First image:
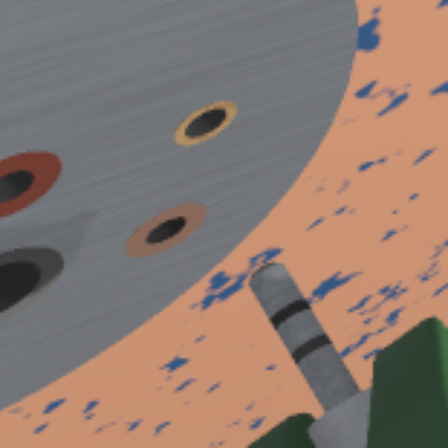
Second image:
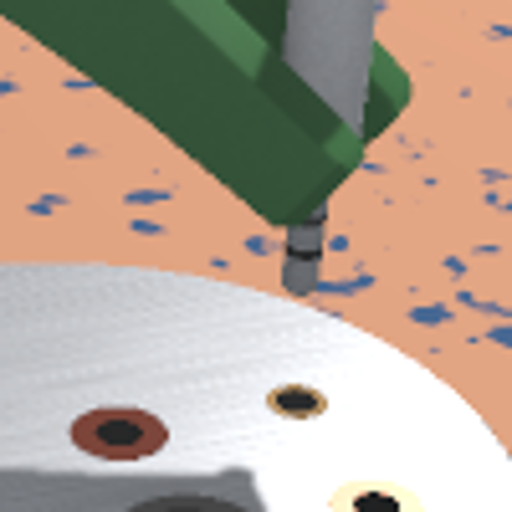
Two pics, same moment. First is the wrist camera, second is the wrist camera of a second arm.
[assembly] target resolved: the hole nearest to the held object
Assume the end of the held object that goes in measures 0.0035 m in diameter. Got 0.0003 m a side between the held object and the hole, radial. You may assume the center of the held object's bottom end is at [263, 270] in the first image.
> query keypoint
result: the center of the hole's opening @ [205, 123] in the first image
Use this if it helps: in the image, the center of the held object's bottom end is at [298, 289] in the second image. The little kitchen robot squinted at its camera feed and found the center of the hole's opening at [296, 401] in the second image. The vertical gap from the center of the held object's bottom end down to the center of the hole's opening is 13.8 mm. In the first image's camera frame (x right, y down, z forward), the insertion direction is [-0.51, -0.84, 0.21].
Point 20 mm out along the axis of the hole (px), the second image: [313, 221]
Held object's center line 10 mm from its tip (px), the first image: [323, 368]
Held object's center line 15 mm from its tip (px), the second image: [315, 147]
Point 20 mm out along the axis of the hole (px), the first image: [321, 314]
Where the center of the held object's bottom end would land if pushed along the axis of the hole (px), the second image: [288, 413]

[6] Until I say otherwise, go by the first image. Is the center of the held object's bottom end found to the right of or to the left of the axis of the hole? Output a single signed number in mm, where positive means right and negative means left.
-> -2.2
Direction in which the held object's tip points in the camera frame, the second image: [-0.13, 0.78, 0.61]
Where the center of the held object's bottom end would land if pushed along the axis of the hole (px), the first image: [185, 139]

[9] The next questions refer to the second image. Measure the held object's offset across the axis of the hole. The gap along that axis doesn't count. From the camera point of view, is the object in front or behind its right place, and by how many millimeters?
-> In front, 2.2 mm
